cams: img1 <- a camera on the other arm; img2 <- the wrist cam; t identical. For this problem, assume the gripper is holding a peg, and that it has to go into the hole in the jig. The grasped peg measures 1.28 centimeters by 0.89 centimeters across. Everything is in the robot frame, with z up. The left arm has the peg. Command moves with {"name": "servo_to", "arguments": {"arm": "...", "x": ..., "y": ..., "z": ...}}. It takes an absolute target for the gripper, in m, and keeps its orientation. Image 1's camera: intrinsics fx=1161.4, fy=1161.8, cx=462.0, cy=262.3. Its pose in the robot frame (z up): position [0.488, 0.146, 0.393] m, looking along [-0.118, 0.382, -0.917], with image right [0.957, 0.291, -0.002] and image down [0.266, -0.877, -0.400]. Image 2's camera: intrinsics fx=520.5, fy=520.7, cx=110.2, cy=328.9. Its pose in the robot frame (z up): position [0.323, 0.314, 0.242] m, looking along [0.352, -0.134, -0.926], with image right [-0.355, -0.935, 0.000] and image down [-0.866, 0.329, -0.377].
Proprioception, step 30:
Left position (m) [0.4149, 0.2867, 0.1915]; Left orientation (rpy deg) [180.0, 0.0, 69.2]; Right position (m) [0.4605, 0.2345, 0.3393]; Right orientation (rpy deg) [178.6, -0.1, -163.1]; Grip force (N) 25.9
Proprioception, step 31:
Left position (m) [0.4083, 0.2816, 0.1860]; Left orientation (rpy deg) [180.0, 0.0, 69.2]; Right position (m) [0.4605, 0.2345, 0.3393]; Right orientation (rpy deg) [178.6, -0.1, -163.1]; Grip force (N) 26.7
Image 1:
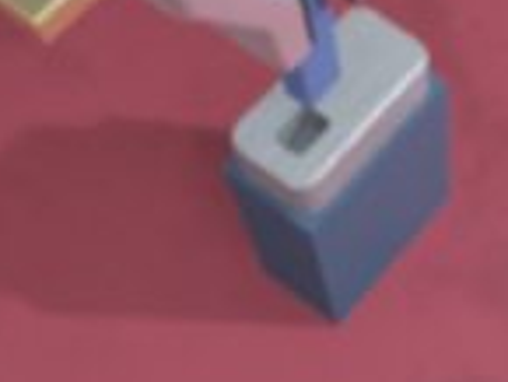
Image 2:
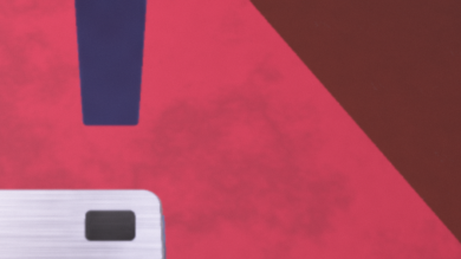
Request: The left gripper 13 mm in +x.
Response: {"name": "servo_to", "arguments": {"arm": "left", "x": 0.4213, "y": 0.2816, "z": 0.1860}}
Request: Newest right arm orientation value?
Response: [178.6, -0.1, -163.1]
